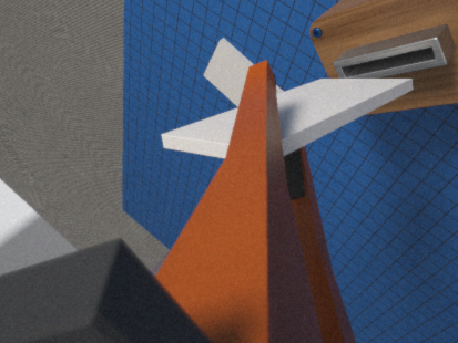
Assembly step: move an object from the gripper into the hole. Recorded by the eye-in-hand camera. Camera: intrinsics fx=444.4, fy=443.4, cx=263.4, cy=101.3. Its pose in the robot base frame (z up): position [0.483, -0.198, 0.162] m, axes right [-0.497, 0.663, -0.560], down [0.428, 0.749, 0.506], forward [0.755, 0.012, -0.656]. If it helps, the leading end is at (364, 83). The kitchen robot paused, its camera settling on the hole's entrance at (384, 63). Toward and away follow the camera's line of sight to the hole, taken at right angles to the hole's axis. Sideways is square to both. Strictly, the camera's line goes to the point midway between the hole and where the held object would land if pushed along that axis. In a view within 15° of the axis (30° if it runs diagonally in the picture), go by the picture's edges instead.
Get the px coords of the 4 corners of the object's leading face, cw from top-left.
(322, 78), (412, 78), (413, 89), (323, 88)
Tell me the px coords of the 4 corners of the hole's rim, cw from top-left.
(341, 67), (431, 47), (435, 59), (345, 78)
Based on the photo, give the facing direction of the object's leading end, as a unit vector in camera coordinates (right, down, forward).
[0.66, -0.23, 0.72]
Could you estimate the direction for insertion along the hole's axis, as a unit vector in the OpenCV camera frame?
[0.56, -0.51, 0.66]
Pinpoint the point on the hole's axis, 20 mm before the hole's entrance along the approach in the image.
(363, 89)
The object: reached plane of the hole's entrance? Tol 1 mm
No
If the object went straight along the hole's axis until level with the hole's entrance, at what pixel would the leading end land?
(374, 71)
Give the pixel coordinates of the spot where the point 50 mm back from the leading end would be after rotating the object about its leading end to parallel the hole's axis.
(297, 161)
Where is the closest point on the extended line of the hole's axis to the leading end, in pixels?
(374, 75)
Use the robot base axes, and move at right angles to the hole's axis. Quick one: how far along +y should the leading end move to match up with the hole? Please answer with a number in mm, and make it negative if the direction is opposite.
-0.2
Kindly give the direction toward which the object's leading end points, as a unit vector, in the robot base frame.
[0.12, 0.27, -0.96]
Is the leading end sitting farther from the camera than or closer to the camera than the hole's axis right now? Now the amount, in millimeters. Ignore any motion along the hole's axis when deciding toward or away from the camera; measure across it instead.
Farther, 5.9 mm
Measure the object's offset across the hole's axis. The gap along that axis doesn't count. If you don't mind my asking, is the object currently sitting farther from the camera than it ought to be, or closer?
farther
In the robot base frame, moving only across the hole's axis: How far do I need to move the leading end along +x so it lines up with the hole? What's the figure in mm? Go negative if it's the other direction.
-6.0
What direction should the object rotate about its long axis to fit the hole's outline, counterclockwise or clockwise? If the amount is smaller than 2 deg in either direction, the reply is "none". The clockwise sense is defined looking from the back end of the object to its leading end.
Counterclockwise
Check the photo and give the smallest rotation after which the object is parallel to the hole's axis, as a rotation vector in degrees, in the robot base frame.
[-16, 7, 0]
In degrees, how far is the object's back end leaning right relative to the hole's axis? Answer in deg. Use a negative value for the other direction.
-14
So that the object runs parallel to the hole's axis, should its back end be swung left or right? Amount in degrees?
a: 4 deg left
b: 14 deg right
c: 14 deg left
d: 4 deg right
b
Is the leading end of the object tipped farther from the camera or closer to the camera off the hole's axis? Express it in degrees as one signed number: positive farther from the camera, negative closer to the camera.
+10
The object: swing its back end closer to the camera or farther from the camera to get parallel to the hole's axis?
Farther
